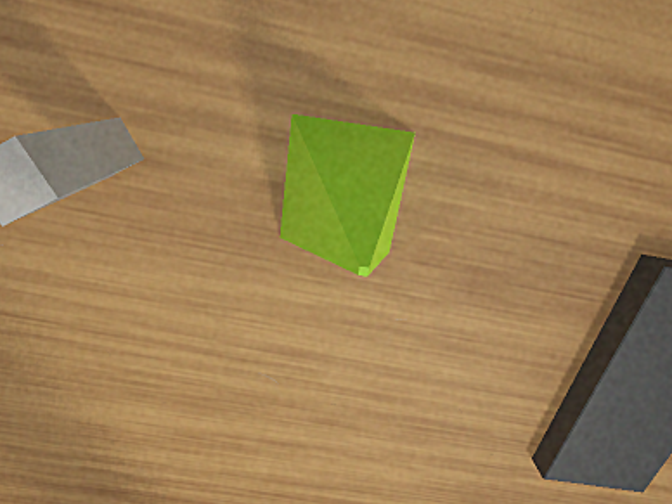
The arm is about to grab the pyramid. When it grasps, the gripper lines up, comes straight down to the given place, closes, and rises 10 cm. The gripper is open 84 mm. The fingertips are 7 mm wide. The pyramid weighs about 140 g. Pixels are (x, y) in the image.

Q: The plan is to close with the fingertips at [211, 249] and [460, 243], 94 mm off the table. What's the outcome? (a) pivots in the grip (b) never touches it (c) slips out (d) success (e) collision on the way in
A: d
